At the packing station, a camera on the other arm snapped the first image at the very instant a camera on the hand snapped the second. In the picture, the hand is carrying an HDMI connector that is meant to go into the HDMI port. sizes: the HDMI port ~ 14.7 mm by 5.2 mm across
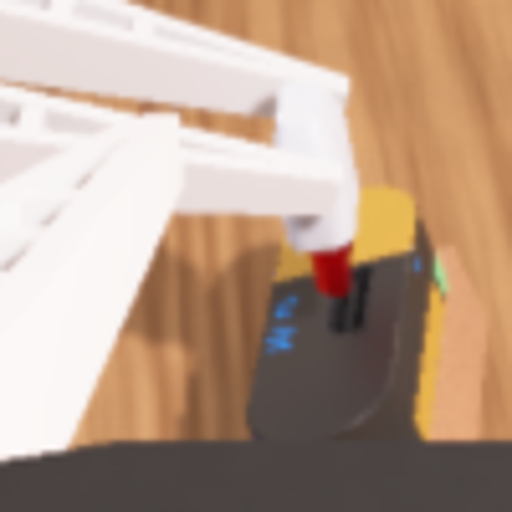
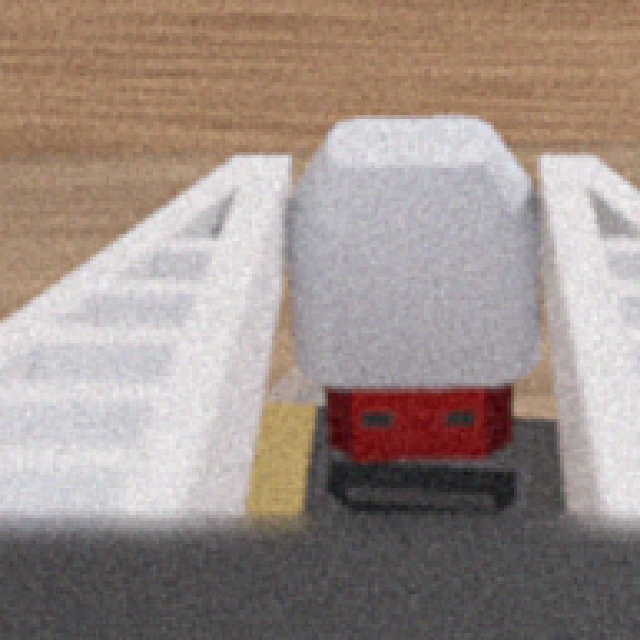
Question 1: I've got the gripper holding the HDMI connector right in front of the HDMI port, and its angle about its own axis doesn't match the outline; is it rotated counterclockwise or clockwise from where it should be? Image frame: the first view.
It's rotated 4° counterclockwise from where it should be.
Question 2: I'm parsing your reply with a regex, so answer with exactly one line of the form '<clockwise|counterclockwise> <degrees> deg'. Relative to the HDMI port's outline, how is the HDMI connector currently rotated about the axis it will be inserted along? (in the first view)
counterclockwise 4 deg
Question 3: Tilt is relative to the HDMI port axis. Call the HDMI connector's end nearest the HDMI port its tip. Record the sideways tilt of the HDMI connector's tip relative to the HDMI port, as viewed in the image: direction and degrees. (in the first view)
Left, 10°
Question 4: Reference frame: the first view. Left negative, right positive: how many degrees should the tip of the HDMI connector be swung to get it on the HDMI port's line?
10°
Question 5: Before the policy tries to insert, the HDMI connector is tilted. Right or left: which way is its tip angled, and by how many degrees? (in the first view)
Left, 10 degrees
